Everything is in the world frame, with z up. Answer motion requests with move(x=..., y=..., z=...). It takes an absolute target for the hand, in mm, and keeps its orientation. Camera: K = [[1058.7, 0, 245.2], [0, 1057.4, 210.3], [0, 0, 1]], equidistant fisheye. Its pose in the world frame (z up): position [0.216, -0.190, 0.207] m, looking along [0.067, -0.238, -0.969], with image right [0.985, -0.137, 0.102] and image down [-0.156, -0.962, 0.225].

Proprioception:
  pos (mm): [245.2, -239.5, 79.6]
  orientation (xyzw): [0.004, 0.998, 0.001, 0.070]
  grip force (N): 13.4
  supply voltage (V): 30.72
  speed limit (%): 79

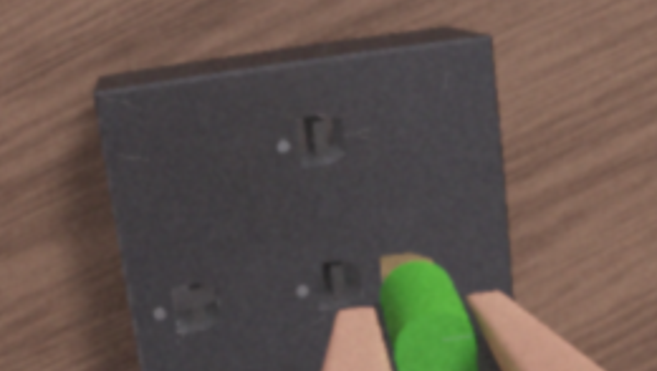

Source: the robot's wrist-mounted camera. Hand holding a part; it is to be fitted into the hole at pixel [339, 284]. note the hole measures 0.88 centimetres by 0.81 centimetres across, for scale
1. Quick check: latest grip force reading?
13.4 N

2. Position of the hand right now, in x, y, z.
[245.2, -239.5, 79.6]

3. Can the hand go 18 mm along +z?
move(x=245.2, y=-239.5, z=97.6)
